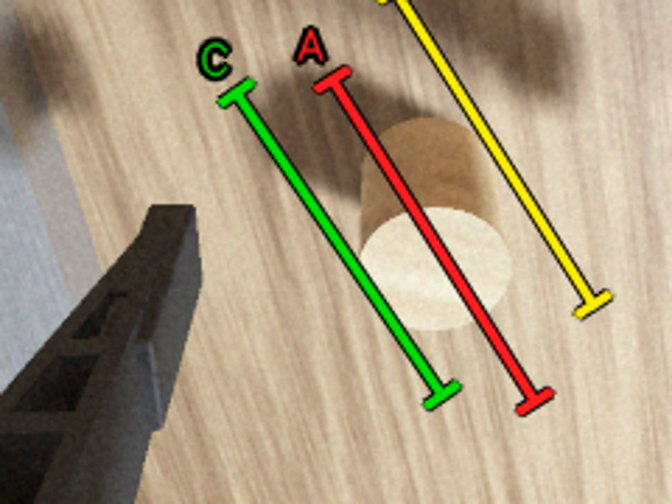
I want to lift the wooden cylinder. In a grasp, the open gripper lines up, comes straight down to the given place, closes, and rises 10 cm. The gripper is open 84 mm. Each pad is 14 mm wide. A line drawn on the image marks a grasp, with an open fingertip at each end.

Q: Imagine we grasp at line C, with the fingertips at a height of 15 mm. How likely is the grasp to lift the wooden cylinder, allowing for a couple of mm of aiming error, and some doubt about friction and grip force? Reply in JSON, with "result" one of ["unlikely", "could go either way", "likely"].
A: {"result": "unlikely"}
